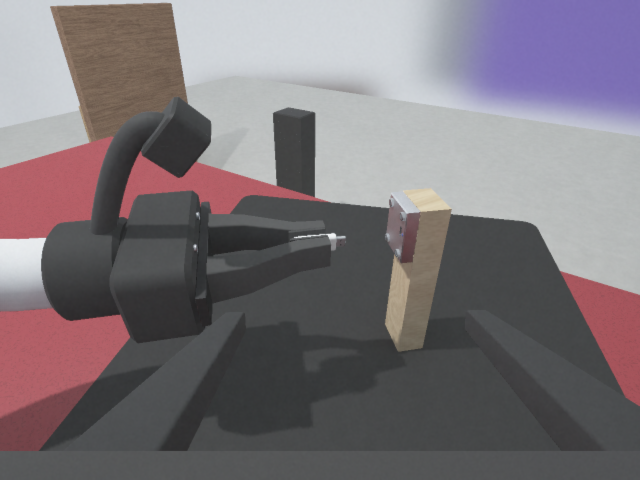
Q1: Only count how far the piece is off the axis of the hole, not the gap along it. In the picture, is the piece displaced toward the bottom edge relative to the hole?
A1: Yes
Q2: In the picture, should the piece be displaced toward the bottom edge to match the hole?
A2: No
